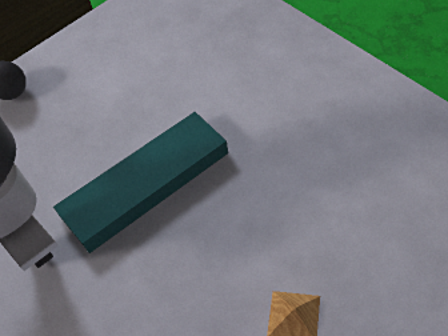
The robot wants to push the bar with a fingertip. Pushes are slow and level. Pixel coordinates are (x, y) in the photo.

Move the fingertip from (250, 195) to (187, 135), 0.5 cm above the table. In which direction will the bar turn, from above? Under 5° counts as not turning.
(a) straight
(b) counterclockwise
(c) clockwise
b
